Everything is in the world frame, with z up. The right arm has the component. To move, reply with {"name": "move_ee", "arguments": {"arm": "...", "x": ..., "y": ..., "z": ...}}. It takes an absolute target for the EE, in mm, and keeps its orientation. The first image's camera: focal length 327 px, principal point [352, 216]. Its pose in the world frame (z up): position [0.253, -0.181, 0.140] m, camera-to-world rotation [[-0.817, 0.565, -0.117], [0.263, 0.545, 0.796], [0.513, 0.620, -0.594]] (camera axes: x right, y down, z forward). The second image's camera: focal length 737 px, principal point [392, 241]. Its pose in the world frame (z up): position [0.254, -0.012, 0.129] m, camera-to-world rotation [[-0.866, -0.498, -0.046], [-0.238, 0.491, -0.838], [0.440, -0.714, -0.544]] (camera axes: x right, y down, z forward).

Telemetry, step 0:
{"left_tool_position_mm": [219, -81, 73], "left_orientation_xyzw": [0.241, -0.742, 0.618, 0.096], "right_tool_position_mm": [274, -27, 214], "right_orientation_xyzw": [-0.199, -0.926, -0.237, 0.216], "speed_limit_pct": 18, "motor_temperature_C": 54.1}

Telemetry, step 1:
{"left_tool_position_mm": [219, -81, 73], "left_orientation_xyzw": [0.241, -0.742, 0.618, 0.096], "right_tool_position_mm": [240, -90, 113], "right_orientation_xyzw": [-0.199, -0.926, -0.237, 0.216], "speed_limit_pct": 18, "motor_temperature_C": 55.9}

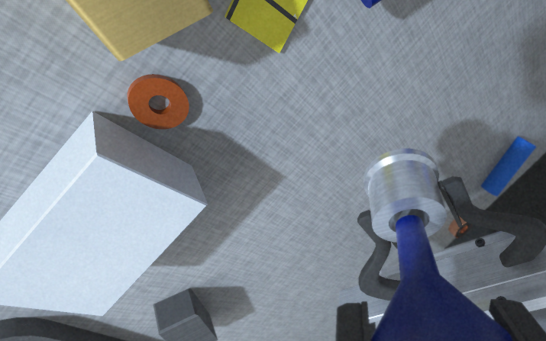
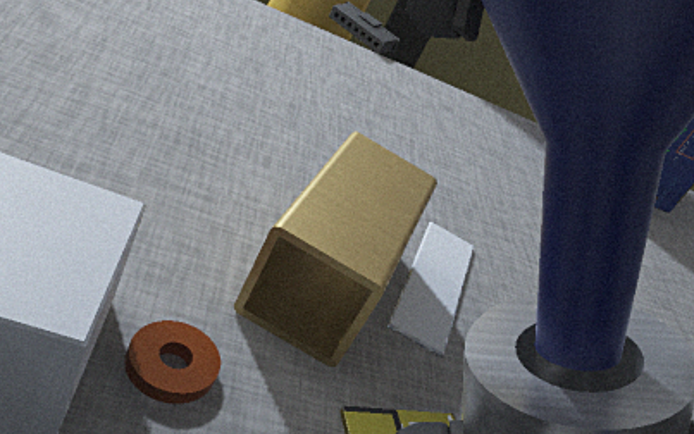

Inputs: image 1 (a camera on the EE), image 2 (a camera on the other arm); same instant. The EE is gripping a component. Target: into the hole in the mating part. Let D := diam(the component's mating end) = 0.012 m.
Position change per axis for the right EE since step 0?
[-34, -63, -101]

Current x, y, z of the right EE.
[240, -90, 113]

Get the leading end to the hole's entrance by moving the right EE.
{"name": "move_ee", "arguments": {"arm": "right", "x": 239, "y": -91, "z": 112}}

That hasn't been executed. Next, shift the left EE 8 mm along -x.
{"name": "move_ee", "arguments": {"arm": "left", "x": 211, "y": -81, "z": 73}}
